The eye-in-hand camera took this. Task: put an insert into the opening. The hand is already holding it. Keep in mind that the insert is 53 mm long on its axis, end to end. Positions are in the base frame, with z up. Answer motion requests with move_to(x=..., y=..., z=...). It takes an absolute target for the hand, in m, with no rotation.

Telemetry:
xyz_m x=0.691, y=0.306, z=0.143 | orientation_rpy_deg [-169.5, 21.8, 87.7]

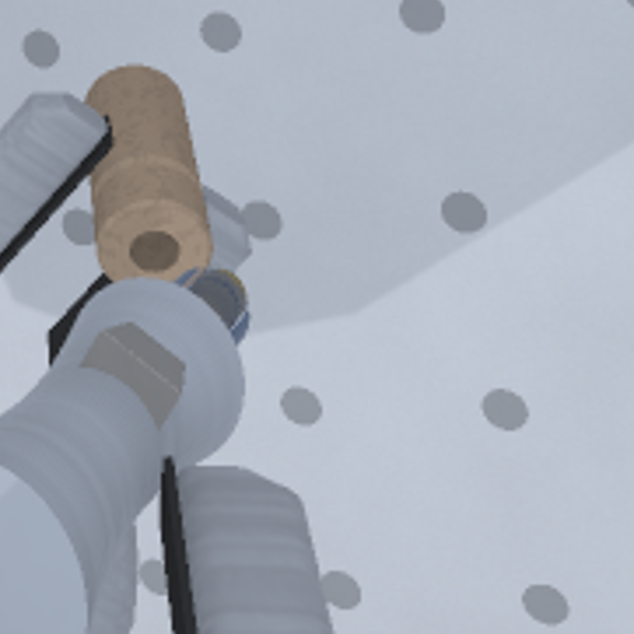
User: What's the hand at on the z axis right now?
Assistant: 0.143
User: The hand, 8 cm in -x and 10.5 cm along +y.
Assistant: move_to(x=0.611, y=0.411, z=0.143)
